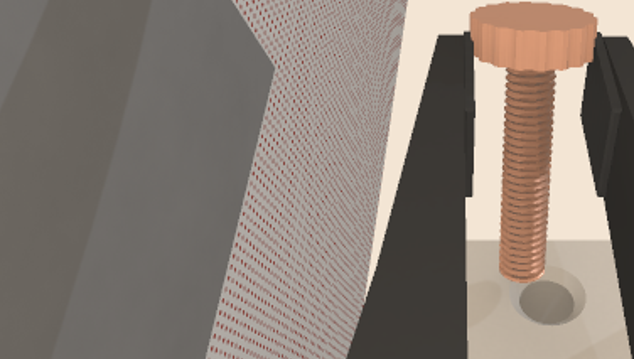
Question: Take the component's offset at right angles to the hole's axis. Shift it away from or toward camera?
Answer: Toward

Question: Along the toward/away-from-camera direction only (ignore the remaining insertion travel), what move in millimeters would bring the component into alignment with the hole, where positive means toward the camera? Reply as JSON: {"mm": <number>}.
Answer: {"mm": 1.8}

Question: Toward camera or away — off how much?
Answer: 1.8 mm away from the camera.

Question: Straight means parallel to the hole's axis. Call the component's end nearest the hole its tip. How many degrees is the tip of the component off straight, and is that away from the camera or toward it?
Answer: 13°, toward the camera

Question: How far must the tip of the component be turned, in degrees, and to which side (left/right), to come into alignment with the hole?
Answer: 2 degrees, left

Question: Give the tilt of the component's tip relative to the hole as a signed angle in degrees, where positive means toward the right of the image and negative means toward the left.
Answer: +2°

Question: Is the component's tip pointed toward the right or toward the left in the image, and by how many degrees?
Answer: Toward the right, 2°

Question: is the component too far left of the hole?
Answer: yes

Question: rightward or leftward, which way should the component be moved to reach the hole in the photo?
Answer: rightward
